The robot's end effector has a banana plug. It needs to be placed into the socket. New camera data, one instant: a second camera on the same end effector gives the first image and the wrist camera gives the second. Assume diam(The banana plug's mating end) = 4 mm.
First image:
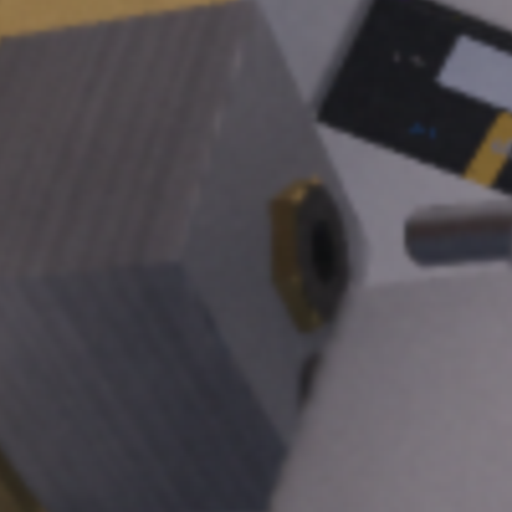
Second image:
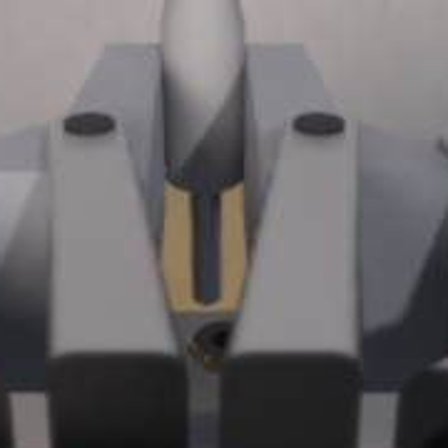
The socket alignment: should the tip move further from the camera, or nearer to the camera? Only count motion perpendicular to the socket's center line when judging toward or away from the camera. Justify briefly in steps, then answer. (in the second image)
The second image: tip at (207, 299), socket at (228, 339)
The first image: tip at (411, 238), socket at (323, 252)
Let g be the gap along the axis, d the offset away from the second image's camera, and s the offset to the right in the second image
s ≈ -2.8 mm
In the second image it looks 5.1 mm out along the axis: 0.84 g + 0.54 d + 0.01 s = 5.1
In the first image it looks -0.3 mm across the axis (down is positive): -0.7 d + 0.72 s = -0.3
Solving: g = 7.7 mm, d = -2.5 mm
So: Further
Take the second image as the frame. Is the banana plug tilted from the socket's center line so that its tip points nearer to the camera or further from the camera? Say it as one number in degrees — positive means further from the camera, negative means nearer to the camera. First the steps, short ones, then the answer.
If it were straight, the banana plug would be seen about 59° from end-on
It's seen about 57° from end-on
Its back end leans 59 - 57 = 2° nearer to the camera, so its tip points further from the camera
So: +2
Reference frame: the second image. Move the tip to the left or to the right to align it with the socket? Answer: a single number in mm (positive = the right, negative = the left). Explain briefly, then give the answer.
Tip at (207, 299), socket at (228, 339)
Gap along the axis ≈ 7.7 mm
Pushed straight in, it lands at (207, 350)
Its miss has a component of 20.7 px to the left
Scale that way ≈ 7.49 px/mm
Offset = 20.7 / 7.49 = 2.8 mm
So: +2.8
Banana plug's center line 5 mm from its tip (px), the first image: (484, 231)
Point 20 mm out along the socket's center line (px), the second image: (228, 206)
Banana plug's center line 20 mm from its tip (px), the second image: (204, 160)
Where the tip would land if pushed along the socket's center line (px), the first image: (302, 251)
